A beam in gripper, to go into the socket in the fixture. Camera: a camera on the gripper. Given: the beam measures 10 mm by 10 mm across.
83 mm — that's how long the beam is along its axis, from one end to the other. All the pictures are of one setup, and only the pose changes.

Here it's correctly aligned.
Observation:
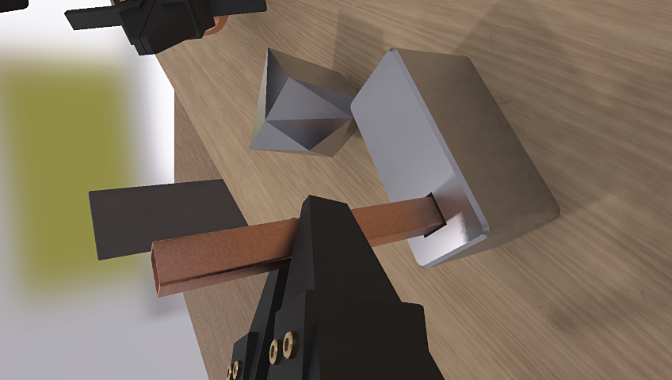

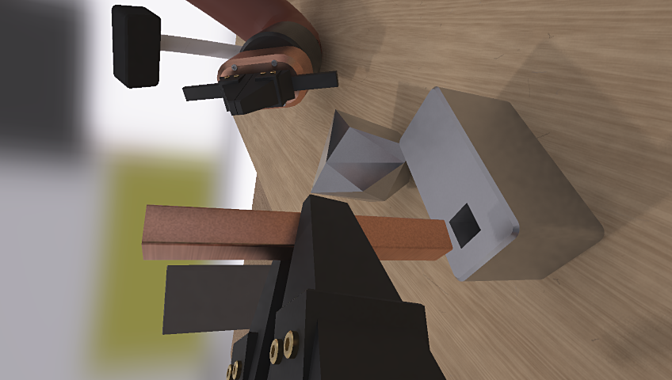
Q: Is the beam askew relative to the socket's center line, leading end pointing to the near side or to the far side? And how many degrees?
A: near side, 0.2 degrees
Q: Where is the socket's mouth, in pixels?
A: (464, 225)

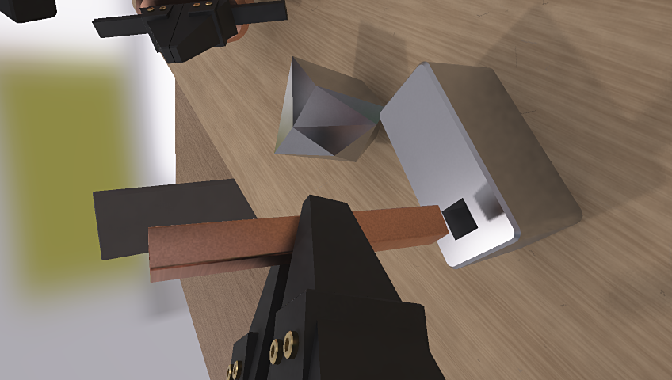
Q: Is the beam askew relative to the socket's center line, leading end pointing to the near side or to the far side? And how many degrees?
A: near side, 3.8 degrees
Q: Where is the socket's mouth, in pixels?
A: (459, 219)

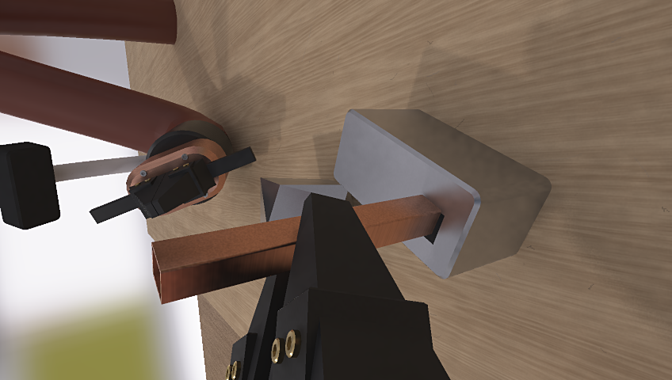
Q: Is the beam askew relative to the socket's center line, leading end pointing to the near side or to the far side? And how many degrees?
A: far side, 0.6 degrees
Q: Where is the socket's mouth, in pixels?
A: (426, 220)

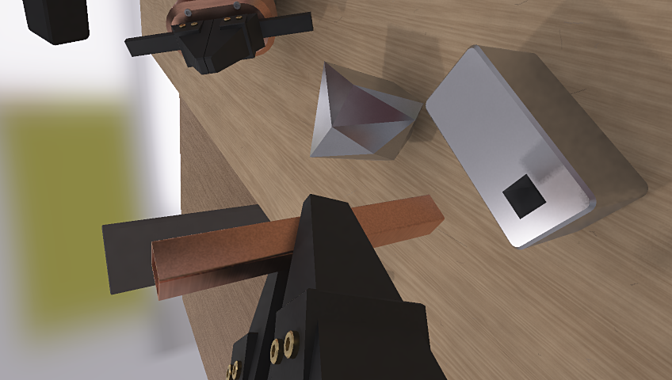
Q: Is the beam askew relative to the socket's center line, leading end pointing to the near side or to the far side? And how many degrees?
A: near side, 0.7 degrees
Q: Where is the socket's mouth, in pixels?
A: (523, 196)

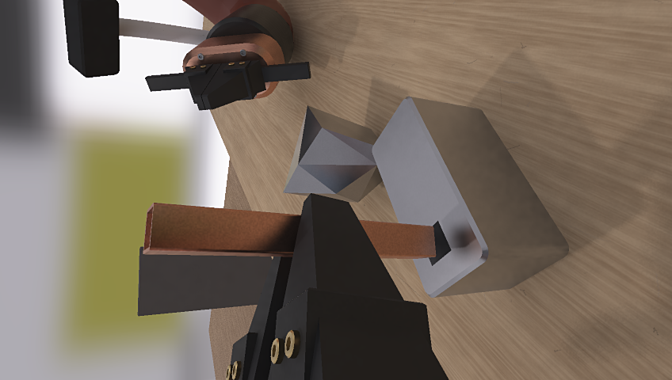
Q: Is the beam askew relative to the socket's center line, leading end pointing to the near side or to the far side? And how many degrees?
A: far side, 7.2 degrees
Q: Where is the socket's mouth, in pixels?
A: (435, 243)

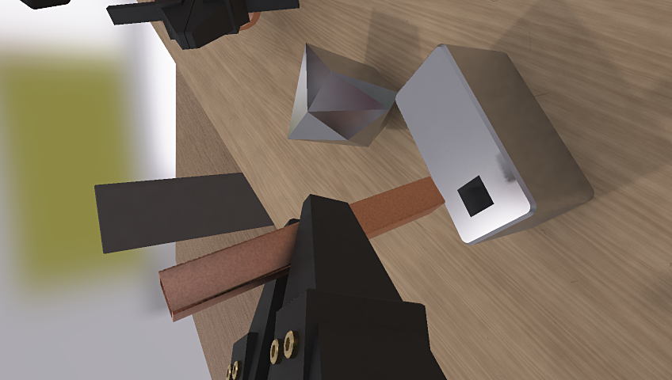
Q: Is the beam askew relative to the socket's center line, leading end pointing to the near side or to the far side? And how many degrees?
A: near side, 2.1 degrees
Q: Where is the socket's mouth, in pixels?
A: (474, 196)

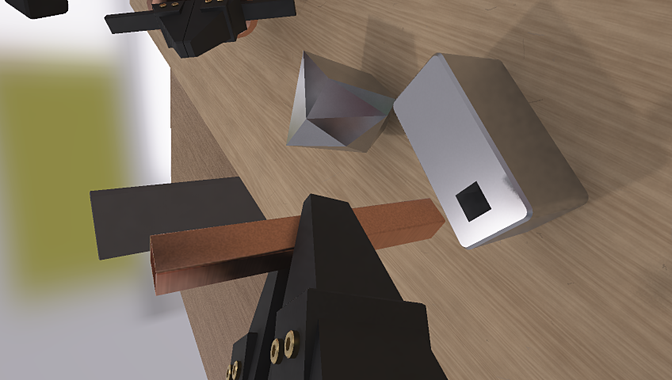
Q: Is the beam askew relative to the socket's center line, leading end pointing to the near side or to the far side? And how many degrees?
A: near side, 1.7 degrees
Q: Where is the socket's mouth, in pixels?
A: (472, 201)
